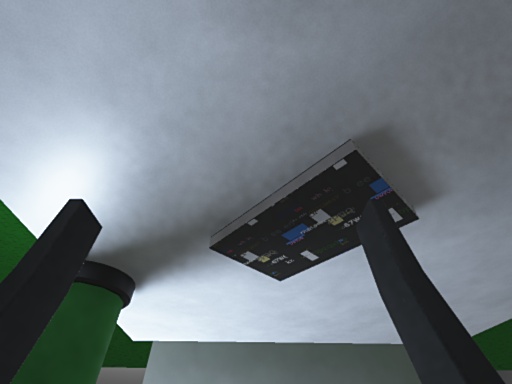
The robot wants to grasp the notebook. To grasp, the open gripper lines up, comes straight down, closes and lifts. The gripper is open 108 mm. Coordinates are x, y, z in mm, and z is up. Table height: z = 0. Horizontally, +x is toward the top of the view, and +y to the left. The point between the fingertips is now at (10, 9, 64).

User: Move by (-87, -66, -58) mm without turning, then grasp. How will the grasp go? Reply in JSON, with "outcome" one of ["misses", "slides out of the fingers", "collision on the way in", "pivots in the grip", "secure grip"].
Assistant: {"outcome": "collision on the way in"}
